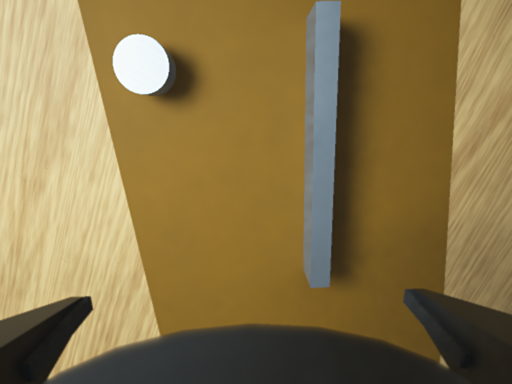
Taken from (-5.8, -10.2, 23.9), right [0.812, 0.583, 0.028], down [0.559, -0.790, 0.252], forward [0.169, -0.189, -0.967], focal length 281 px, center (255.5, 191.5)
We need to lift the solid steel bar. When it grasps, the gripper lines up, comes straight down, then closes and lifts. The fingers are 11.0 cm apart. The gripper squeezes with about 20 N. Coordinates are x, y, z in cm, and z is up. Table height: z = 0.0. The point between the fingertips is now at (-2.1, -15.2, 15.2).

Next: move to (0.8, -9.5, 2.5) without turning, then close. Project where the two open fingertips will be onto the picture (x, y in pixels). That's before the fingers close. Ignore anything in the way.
(251, 164) and (392, 162)

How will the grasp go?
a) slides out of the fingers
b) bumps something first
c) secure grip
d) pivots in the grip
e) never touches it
c

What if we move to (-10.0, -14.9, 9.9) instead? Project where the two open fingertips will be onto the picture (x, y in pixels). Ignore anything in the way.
(5, 149) and (233, 147)

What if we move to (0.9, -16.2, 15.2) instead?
(153, 361) and (442, 353)

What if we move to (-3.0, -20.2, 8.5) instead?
(99, 285) and (279, 281)

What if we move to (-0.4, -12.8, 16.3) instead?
(159, 297) and (510, 289)
